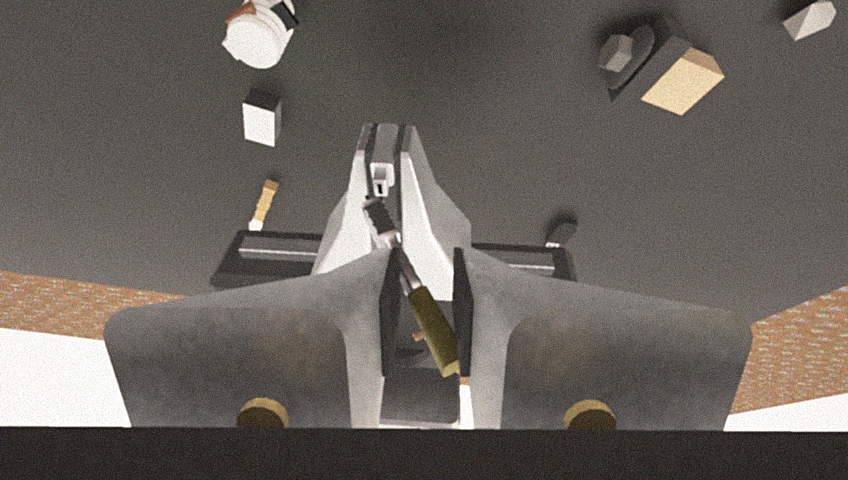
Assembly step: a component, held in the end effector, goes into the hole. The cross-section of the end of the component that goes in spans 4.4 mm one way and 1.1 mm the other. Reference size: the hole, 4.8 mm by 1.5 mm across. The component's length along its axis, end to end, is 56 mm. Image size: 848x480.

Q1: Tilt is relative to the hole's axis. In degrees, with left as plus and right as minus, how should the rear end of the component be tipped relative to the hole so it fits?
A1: +29°
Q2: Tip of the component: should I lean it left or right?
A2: Right.
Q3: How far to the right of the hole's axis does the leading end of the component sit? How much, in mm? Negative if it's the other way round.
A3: -3
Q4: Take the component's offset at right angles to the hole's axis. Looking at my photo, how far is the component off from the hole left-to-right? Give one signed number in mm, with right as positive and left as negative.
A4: -3 mm
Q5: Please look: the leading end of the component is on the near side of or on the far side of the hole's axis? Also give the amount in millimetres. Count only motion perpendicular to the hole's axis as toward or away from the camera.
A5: Far side, 2 mm
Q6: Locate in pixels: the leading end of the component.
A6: [366, 199]
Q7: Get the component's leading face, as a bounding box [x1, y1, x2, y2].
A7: [364, 194, 369, 204]
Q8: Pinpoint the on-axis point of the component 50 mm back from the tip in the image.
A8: [443, 344]
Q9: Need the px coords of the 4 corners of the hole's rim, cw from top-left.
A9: [376, 183], [381, 183], [383, 194], [378, 194]
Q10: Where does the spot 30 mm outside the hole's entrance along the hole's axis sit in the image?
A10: [365, 276]
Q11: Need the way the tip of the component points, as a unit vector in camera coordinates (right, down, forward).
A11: [-0.44, -0.75, 0.49]
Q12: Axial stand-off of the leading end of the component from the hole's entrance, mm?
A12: 3 mm
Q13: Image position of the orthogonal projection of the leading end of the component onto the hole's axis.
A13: [378, 196]
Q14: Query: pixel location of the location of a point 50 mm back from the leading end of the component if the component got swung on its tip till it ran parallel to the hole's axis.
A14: [334, 365]
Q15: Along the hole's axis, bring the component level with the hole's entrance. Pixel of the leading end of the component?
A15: [368, 191]
